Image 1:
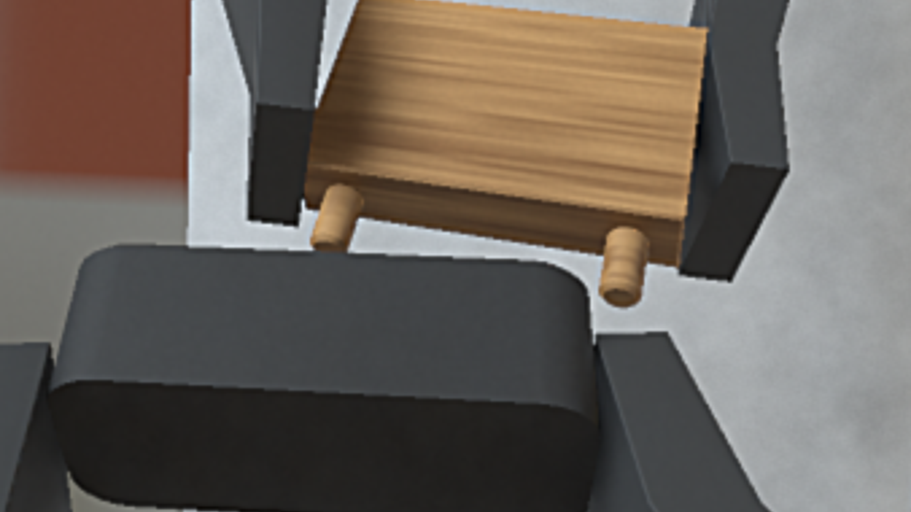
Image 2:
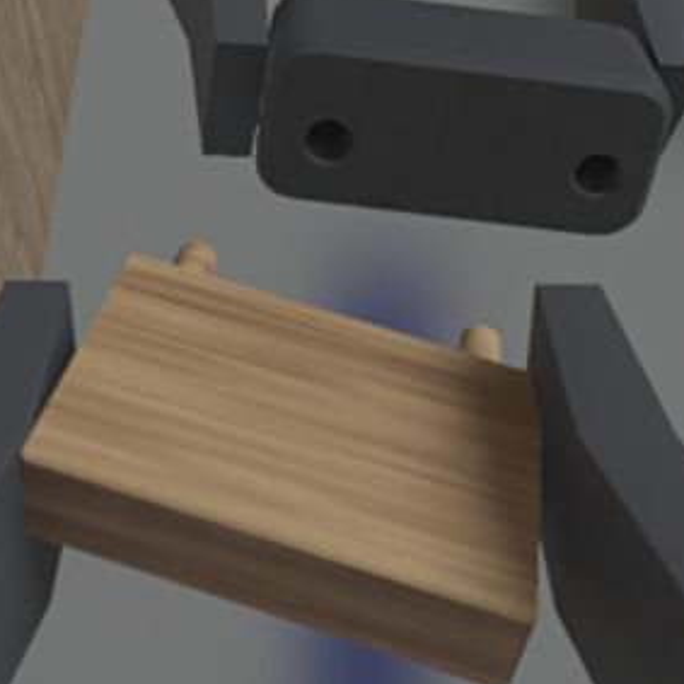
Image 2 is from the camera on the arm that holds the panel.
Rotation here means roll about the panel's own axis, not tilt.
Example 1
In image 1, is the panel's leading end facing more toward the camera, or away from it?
toward
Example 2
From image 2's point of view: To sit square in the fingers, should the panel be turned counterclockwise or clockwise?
counterclockwise
